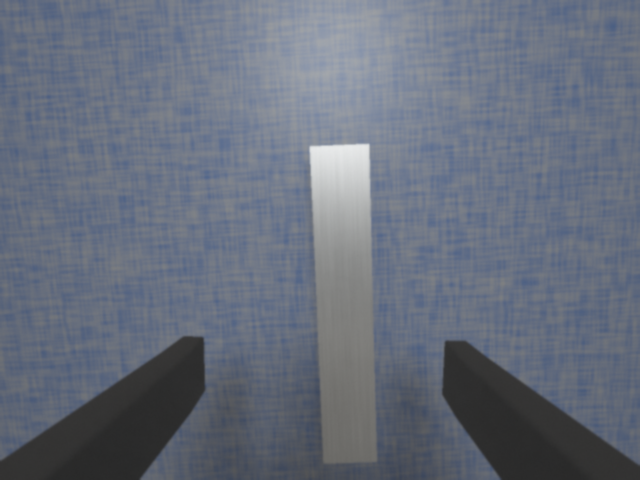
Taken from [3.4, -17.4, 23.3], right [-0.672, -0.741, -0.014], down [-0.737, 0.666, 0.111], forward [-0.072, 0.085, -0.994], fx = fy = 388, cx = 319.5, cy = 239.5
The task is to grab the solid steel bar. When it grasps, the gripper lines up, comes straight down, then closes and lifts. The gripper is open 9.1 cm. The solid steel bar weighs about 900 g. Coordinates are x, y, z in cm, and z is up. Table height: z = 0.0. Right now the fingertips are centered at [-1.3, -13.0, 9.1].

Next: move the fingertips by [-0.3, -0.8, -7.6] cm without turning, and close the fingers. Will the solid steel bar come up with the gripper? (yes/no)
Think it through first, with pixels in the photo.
Open fingertips: [258, 303] and [417, 305]
Their height above the table: 1.5 cm
Way in: clear.
The fingers overlap it by 0.5 cm from their tips.
Width at the pads: 3.2 cm
Once gripped, the pads press on it head-on.
Weight: about 900 g
Center of mass: [344, 306], 0.3 cm horizontally from the middle of where it's gripped
The pads can hold that.
Answer: yes

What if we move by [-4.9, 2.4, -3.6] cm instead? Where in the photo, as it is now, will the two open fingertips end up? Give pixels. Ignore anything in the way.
[260, 436] and [447, 439]

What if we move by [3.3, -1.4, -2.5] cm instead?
[192, 265] and [400, 268]
